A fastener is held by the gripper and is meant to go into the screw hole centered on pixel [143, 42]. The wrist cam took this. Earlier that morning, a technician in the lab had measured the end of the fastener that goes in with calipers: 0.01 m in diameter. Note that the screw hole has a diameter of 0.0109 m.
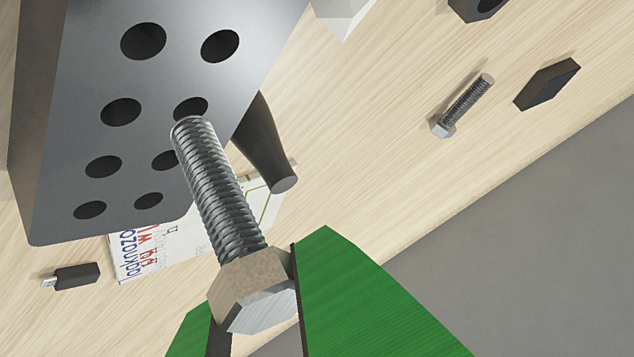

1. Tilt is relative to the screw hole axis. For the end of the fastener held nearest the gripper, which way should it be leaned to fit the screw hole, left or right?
right

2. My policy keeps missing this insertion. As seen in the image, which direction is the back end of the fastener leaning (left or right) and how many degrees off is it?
Left, 3 degrees

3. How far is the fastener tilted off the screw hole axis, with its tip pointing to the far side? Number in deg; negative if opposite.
11

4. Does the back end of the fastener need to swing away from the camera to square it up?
Yes

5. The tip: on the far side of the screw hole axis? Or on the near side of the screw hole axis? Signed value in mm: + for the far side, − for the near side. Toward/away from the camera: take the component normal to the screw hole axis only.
9.1

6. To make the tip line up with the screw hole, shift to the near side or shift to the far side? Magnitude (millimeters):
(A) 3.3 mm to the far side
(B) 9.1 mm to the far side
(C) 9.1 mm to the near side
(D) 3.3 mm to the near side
C

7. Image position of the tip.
x=190, y=130

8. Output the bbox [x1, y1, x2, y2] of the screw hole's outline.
[120, 22, 166, 60]

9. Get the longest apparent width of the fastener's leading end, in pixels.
42 px

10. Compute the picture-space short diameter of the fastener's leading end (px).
30 px

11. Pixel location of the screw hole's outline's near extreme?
x=135, y=24

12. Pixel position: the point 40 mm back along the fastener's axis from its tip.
x=254, y=278

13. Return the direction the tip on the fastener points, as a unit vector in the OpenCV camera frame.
[-0.37, -0.74, 0.57]

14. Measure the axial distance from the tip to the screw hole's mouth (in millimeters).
20.9 mm

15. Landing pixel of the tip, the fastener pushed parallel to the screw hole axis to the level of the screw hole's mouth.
x=157, y=66
